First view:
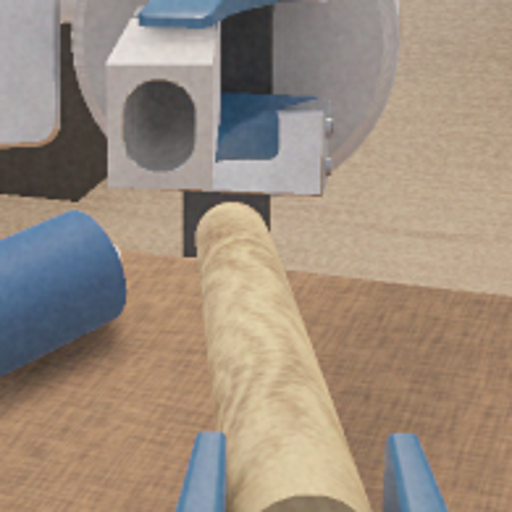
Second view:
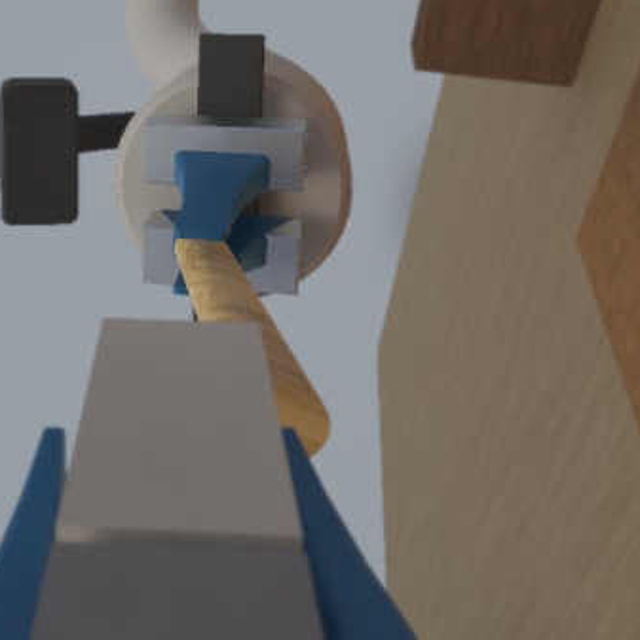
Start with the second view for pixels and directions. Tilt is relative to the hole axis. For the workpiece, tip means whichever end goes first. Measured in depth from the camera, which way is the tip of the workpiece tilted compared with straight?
Toward the camera
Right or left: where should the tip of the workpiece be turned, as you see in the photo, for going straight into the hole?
left
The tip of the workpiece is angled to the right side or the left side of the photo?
It is angled to the right side.
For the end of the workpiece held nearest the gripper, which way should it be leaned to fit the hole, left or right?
right
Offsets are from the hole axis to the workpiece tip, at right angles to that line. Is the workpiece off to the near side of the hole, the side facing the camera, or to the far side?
far
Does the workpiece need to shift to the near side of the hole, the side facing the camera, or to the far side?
near
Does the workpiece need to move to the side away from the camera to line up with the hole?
No
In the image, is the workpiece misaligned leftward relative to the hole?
No
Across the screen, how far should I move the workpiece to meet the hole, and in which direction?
12.7 mm to the left
